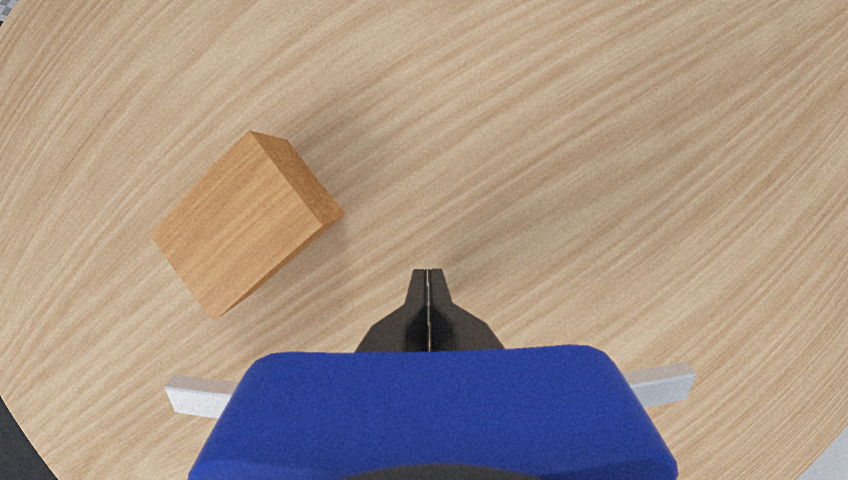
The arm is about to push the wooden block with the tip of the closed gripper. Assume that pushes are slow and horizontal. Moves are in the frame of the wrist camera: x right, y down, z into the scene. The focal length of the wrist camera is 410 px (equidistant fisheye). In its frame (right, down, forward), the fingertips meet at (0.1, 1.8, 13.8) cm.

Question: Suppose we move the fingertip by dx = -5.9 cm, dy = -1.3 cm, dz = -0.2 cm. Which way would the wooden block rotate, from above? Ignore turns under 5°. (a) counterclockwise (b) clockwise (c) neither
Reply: b
